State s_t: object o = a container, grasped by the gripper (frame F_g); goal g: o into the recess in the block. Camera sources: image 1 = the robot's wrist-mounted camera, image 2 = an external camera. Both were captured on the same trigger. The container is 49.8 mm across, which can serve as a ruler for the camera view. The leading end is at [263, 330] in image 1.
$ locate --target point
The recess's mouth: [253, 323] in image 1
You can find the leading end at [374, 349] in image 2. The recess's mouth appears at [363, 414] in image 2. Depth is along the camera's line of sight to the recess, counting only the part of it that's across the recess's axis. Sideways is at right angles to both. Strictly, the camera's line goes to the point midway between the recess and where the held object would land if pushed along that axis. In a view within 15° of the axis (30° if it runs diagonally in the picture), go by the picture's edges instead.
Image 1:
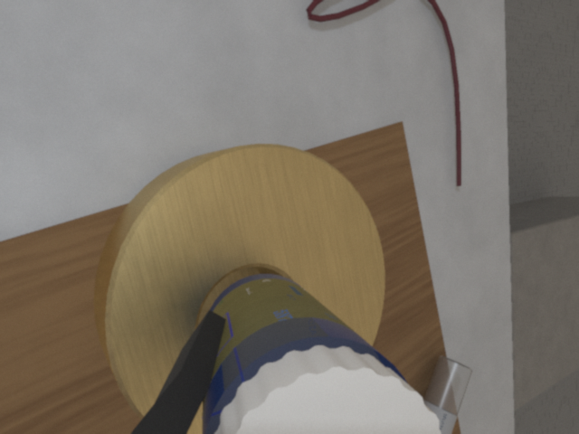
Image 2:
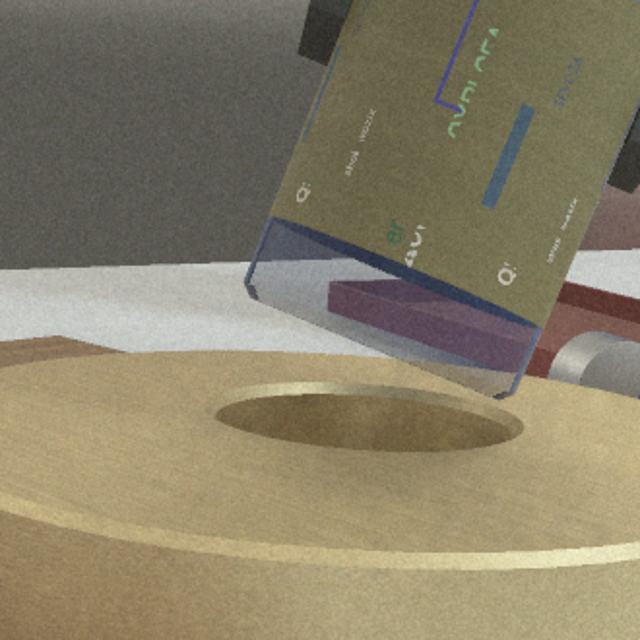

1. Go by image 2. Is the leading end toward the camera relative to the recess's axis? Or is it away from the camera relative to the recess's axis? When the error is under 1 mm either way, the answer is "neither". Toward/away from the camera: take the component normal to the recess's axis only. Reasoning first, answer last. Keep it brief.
Image 2: leading end at [374, 349], recess at [363, 414]
Image 1: leading end at [263, 330], recess at [253, 323]
Let g be the gap along the axis, d the offset away from image 2's camera, and s the offset to the right in image 2
s ≈ 1.0 mm
In image 2 it looks 11.0 mm out along the axis: 0.98 g + 0.2 d = 11.0
In image 1 it looks 0.6 mm across the axis (down is positive): 1.0 d + 0.04 s = 0.6
Solving: g = 11.1 mm, d = 0.6 mm
Answer: neither

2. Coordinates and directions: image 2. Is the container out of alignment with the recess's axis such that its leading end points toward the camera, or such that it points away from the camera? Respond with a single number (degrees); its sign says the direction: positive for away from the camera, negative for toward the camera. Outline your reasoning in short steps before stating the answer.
If it were straight, the container would be seen about 80° from end-on
It's seen about 90° from end-on
Its back end leans 90 - 80 = 10° away from the camera, so its leading end points toward the camera
Answer: -10
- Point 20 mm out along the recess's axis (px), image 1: [275, 336]
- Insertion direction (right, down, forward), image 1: [-0.53, -0.05, 0.85]
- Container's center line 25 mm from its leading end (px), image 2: [432, 207]
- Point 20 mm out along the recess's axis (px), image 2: [372, 296]
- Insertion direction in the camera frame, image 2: [-0.05, 0.93, 0.36]
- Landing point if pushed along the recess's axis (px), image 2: [369, 413]
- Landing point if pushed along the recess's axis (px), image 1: [251, 323]

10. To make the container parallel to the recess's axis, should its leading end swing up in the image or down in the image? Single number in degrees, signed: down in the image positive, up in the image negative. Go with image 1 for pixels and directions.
+10

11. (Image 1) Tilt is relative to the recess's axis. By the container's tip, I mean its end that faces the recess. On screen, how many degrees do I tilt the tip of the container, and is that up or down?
10°, down
